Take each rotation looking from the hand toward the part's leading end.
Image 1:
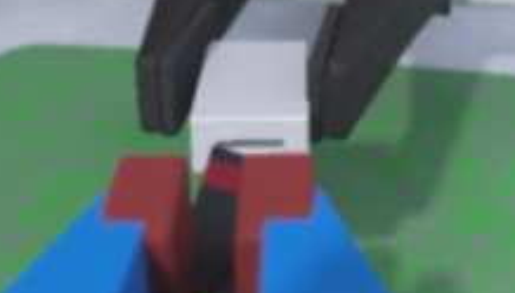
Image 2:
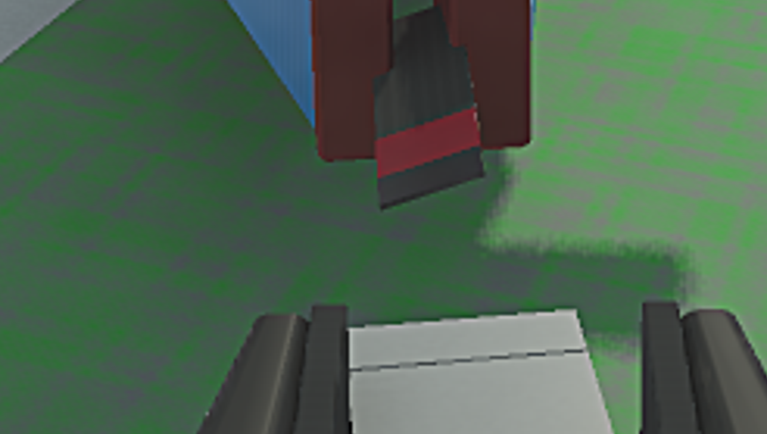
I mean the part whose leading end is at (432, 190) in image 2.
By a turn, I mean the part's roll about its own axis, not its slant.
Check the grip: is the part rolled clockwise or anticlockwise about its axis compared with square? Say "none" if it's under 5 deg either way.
clockwise
